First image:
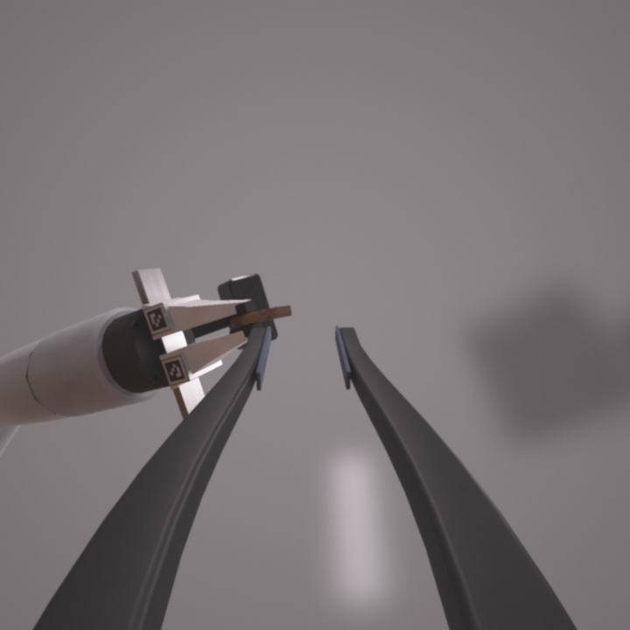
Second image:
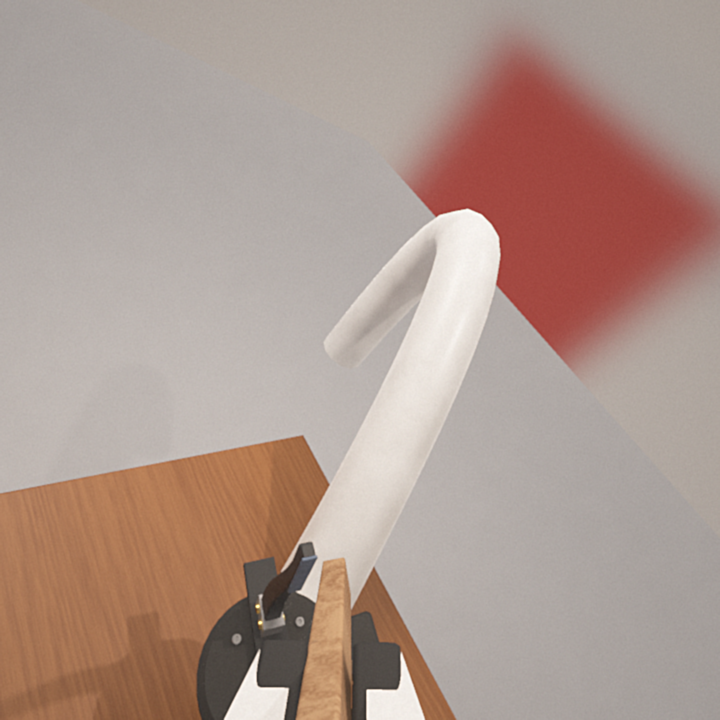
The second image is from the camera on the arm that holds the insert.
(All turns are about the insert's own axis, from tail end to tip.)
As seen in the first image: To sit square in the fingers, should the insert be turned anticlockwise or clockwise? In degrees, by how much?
11 degrees anticlockwise
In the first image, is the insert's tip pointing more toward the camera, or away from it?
toward
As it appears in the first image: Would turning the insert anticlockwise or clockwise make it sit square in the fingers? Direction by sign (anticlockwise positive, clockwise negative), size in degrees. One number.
11
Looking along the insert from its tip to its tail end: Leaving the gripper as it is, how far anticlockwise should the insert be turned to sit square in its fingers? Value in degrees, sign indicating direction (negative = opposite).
11
